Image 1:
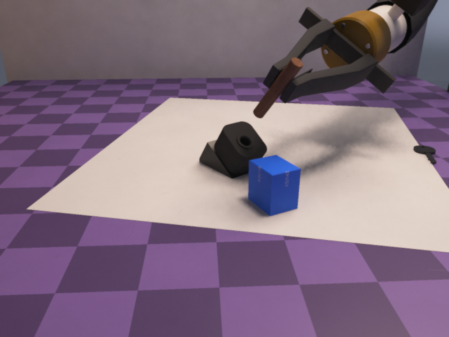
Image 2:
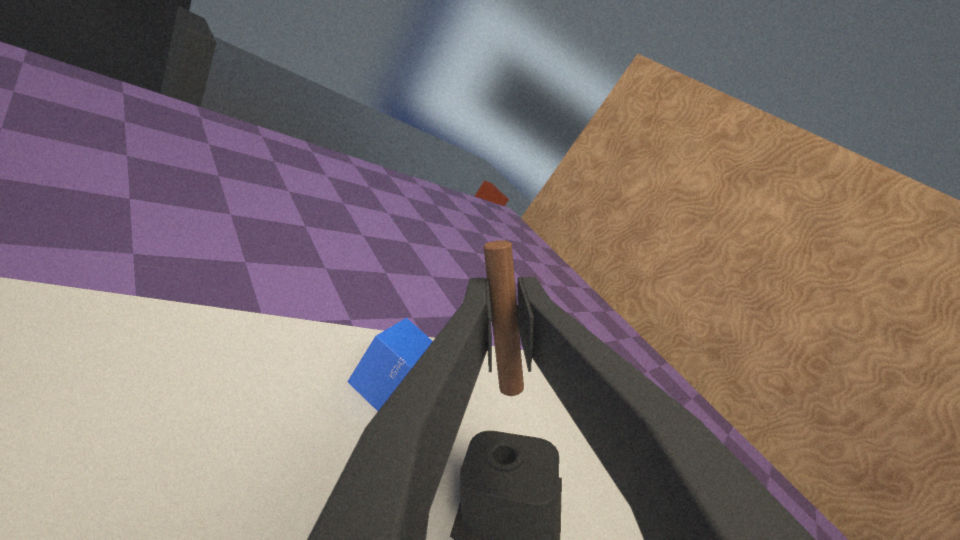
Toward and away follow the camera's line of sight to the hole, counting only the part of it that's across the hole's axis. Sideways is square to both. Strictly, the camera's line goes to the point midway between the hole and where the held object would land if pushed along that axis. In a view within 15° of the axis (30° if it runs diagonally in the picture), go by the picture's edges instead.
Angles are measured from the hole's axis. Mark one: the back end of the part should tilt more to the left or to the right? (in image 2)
right

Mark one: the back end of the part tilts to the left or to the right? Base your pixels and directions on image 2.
left

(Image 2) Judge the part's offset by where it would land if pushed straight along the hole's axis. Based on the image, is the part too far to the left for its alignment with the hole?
No

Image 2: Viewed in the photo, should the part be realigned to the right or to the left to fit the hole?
Left

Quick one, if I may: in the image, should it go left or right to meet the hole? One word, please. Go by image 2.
left
